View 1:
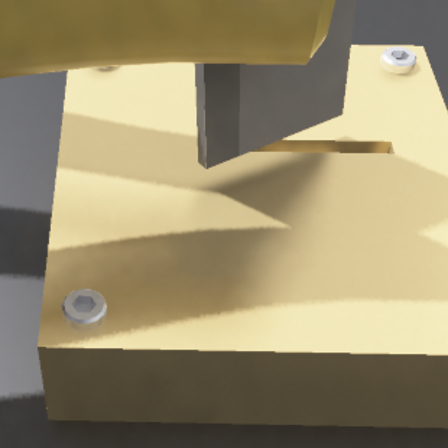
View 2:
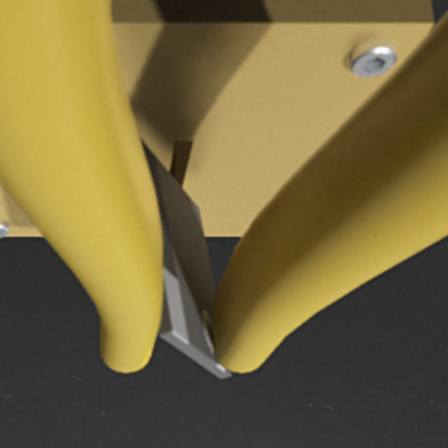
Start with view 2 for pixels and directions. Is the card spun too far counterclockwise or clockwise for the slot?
Counterclockwise

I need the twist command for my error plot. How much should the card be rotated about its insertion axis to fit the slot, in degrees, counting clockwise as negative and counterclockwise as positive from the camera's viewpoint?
-29.1°

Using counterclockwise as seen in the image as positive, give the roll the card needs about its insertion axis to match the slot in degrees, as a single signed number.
-29.1

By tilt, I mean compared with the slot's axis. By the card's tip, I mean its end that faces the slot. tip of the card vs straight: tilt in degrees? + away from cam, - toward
+5.4°

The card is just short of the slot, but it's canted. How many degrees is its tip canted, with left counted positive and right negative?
+7.4°

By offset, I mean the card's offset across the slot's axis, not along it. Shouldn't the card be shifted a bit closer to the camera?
No

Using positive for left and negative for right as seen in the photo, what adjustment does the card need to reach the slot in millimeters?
-1.6 mm

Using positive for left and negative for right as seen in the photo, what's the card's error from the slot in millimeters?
+1.6 mm

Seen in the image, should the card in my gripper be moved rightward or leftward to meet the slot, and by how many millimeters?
Rightward, 1.6 mm

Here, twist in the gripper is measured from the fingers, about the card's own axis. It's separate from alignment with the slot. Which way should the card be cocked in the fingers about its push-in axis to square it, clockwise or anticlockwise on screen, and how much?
clockwise, 29.4°
